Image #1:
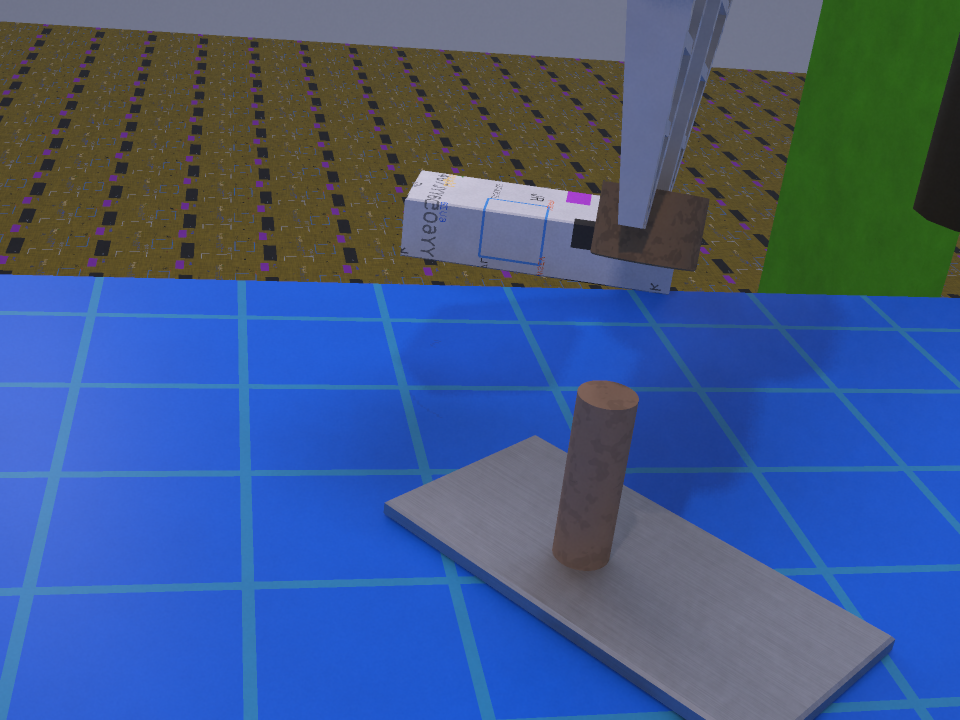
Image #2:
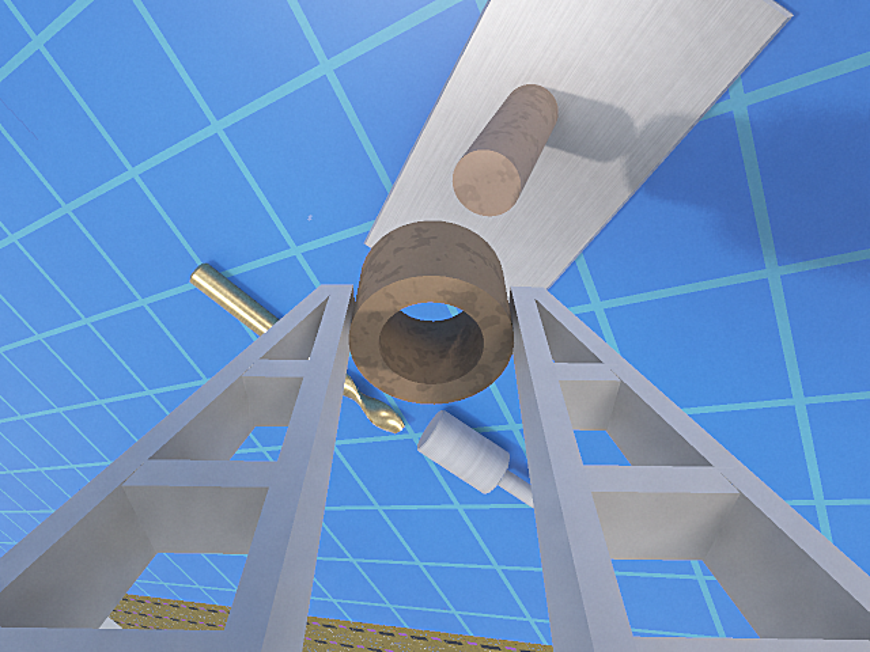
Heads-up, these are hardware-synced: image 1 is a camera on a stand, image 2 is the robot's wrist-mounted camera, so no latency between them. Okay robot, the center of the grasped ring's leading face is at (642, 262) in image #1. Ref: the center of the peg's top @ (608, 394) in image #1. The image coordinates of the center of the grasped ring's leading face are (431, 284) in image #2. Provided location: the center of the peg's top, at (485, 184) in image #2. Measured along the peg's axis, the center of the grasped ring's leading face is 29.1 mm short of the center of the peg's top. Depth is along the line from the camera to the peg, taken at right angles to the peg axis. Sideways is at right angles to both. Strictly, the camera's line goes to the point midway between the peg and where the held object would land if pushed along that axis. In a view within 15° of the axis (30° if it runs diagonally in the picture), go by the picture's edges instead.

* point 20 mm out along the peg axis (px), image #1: (623, 303)
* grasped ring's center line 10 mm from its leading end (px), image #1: (652, 209)
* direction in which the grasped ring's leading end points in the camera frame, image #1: [-0.16, 0.98, 0.14]
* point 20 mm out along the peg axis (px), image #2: (451, 239)
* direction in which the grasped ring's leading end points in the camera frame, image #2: [0.01, -0.61, 0.79]
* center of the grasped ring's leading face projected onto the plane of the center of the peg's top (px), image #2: (485, 195)
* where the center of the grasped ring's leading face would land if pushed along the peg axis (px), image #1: (618, 397)
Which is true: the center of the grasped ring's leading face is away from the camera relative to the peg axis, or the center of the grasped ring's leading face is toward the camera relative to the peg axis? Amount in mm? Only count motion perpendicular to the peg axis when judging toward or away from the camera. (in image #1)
0.2 mm toward
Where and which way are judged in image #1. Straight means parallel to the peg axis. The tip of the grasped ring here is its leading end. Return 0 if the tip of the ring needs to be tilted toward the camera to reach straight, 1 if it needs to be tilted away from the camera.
1
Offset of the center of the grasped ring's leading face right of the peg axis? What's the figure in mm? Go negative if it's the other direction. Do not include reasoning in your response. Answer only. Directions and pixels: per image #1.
2.1
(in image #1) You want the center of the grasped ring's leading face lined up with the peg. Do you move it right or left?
left
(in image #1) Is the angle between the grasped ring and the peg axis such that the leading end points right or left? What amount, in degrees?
1° left
